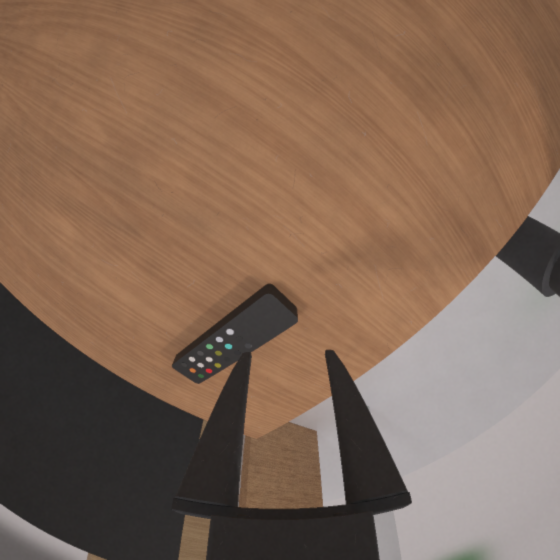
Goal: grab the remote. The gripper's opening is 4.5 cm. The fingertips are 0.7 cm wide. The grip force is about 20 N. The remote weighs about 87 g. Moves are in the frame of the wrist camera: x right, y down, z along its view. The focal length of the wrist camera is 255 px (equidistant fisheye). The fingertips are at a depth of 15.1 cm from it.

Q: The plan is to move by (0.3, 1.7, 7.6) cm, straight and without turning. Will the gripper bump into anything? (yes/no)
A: no

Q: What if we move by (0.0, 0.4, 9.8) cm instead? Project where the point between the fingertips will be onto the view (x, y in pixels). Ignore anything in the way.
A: (285, 329)

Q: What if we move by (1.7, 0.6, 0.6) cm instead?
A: (314, 360)

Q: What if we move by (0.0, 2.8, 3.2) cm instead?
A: (286, 376)

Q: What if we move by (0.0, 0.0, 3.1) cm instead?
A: (286, 342)
